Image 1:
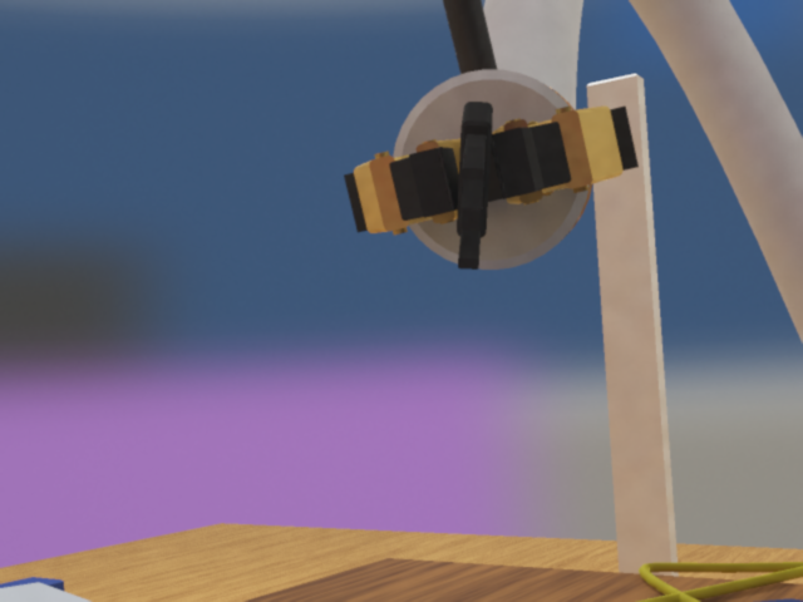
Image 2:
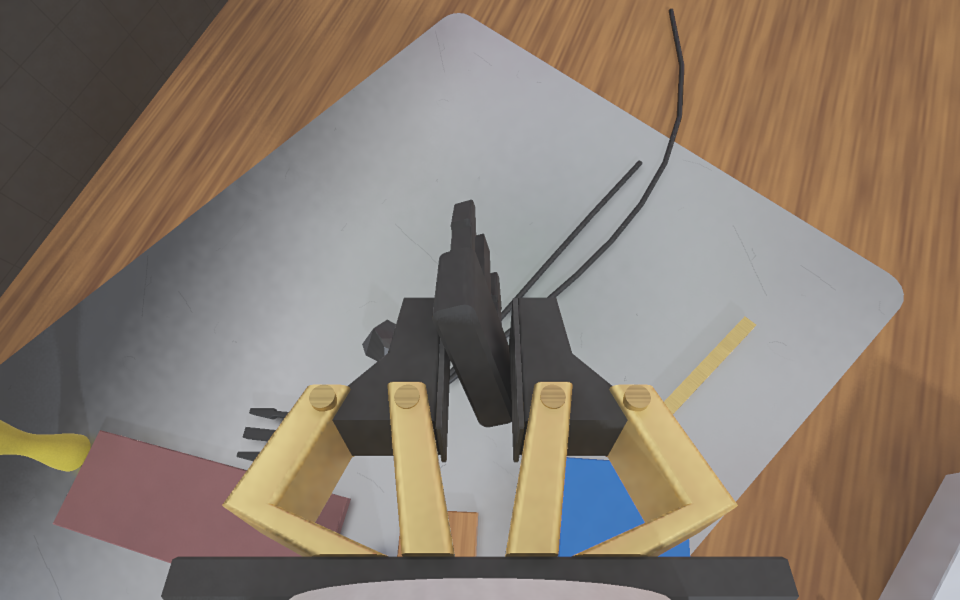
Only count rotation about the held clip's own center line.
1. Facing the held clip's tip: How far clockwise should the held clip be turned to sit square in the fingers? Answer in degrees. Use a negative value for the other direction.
-17
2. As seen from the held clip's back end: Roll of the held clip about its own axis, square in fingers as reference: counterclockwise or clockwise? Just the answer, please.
Counterclockwise
